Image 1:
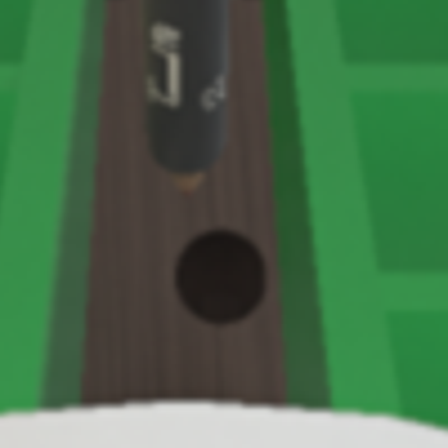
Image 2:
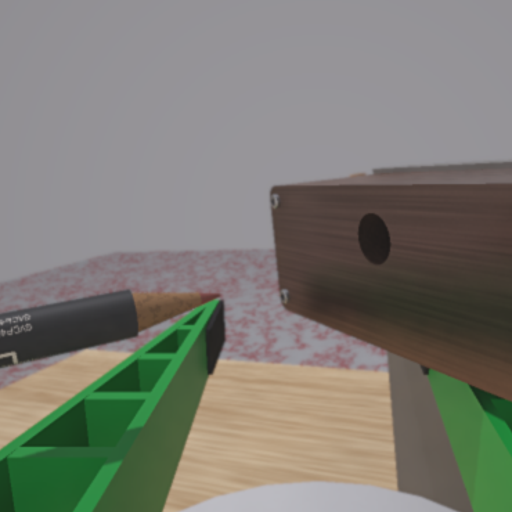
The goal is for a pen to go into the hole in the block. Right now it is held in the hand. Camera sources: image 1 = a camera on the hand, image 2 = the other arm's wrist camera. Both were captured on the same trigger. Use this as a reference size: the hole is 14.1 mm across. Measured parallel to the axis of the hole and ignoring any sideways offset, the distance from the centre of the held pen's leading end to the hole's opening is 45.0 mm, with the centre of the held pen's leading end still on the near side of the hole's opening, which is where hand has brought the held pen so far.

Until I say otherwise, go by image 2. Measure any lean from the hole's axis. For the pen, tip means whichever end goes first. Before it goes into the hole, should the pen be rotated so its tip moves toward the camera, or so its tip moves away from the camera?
It should be rotated so its tip moves away from the camera.

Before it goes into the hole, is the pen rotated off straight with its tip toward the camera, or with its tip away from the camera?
It's rotated with its tip toward the camera.

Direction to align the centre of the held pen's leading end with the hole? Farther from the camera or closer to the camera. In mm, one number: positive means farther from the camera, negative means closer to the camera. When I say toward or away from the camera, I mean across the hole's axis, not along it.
+0.6

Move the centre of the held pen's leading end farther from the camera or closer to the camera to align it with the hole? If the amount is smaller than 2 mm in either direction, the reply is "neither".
neither
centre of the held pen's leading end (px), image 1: [186, 192]
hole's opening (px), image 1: [221, 276]
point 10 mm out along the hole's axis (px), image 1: [222, 256]
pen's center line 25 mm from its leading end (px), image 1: [186, 117]
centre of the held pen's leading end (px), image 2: [219, 294]
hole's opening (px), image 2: [373, 239]
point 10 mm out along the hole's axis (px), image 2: [342, 245]
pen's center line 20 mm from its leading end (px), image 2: [126, 314]
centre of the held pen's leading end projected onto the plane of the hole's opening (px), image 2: [379, 259]
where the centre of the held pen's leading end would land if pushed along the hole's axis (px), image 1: [186, 290]

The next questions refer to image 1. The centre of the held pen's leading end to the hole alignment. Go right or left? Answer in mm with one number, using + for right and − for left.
+5.2
